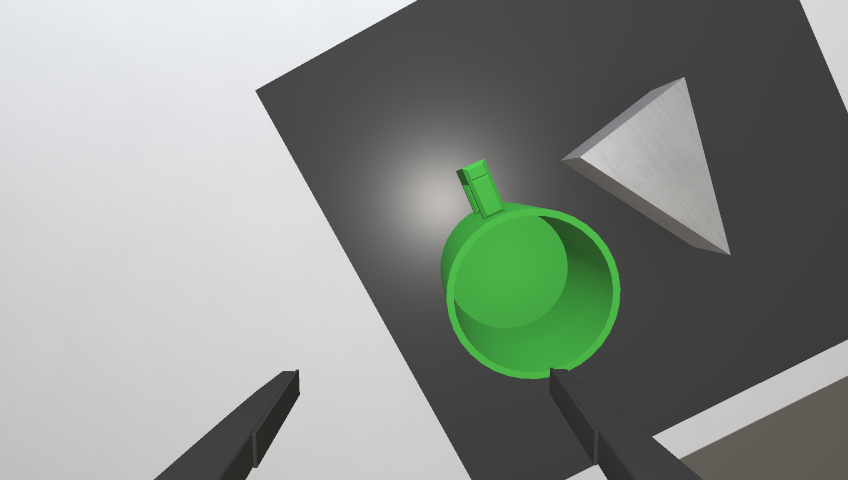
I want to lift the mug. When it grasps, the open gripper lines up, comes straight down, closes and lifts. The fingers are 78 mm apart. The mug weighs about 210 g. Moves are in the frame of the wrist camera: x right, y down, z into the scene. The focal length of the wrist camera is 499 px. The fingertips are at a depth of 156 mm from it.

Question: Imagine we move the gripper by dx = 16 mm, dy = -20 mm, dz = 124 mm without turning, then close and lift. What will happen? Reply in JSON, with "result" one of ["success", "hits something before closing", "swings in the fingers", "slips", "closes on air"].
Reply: {"result": "success"}

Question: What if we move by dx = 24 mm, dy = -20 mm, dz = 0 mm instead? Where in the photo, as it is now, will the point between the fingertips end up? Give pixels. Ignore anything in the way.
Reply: (500, 316)

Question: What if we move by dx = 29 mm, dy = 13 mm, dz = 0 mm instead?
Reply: (518, 423)

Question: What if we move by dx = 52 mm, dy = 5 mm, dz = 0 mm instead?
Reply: (589, 396)

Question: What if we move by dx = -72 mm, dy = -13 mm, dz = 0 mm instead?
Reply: (192, 339)
